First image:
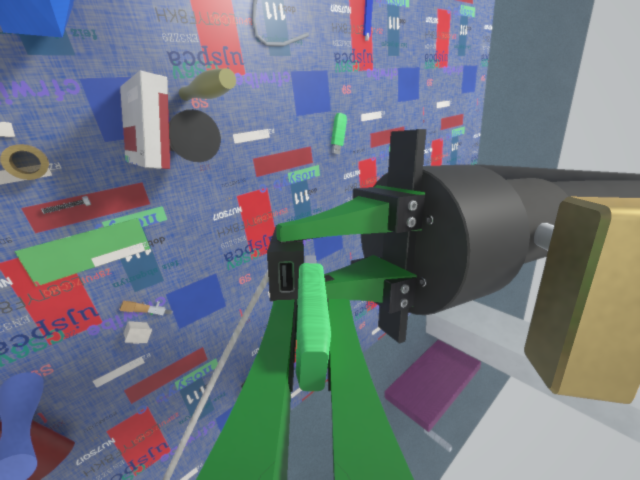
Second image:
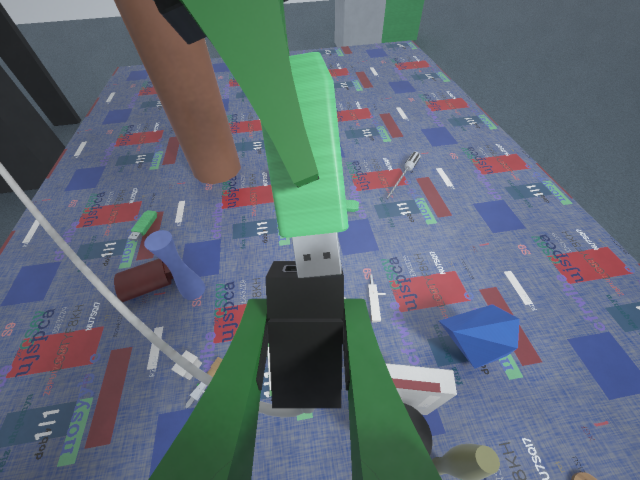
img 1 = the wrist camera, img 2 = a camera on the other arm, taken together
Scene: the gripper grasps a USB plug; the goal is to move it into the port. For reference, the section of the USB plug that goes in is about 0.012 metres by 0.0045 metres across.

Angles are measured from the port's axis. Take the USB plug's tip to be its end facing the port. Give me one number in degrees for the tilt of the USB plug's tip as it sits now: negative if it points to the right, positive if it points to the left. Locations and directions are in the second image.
-7°
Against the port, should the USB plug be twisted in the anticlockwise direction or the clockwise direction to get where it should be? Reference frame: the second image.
anticlockwise
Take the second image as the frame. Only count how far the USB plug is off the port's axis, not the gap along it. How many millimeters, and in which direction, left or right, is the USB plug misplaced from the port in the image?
4.1 mm, right
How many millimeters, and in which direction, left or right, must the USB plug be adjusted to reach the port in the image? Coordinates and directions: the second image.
4.1 mm, left
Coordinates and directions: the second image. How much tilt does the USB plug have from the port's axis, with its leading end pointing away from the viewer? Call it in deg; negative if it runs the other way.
-1
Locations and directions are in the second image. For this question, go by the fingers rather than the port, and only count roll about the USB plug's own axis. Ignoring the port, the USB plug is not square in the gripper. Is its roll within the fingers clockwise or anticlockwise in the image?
Clockwise
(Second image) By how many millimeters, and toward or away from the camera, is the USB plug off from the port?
9.8 mm toward the camera.
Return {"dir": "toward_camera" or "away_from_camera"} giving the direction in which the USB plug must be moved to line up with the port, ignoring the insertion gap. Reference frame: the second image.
{"dir": "away_from_camera"}
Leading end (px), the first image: [309, 268]
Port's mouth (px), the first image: [286, 277]
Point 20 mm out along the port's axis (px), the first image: [283, 299]
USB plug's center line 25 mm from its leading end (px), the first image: [310, 305]
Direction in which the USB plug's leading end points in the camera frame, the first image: [-0.05, -0.42, 0.90]
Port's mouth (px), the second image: [306, 268]
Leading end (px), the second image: [320, 273]
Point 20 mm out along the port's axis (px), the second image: [305, 203]
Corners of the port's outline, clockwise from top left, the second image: [286, 265], [326, 265], [326, 271], [284, 271]
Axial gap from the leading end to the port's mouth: 1.9 mm
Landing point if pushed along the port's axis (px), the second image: [320, 280]
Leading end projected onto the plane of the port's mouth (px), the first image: [309, 266]
